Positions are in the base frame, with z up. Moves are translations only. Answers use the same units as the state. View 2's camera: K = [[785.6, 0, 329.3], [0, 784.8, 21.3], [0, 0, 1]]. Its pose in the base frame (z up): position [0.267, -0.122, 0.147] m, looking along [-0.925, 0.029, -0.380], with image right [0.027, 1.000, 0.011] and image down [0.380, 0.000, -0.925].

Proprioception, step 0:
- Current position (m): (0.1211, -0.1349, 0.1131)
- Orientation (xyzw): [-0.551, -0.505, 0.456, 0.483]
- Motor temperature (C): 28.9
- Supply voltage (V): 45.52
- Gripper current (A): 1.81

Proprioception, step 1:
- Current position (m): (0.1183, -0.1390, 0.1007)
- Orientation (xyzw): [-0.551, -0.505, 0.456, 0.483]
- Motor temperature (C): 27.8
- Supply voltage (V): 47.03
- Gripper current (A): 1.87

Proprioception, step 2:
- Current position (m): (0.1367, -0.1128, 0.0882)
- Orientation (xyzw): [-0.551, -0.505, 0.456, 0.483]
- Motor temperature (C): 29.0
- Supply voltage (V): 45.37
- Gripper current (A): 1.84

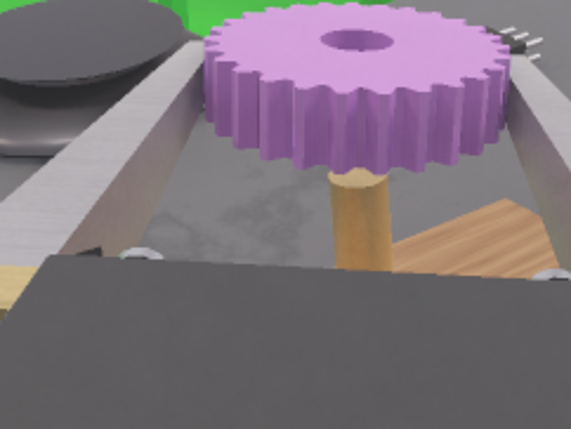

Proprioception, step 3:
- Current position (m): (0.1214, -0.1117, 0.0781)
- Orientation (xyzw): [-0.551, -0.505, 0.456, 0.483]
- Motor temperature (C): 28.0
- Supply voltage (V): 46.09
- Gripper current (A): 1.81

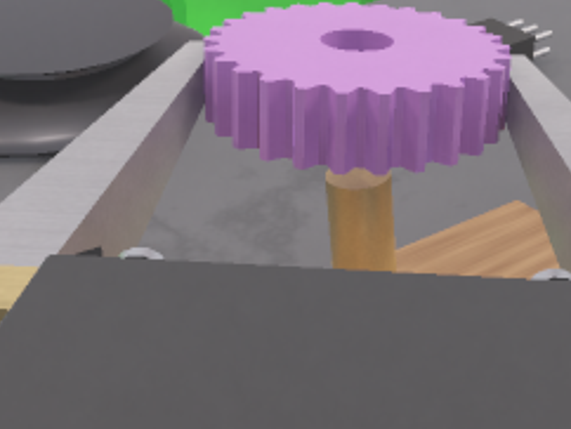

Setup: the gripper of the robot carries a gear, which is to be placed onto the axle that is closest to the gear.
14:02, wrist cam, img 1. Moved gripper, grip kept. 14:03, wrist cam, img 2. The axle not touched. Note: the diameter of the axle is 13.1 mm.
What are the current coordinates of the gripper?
(0.1214, -0.1117, 0.0781)
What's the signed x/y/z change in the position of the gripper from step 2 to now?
(-0.0153, 0.0011, -0.0101)
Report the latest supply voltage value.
46.09 V
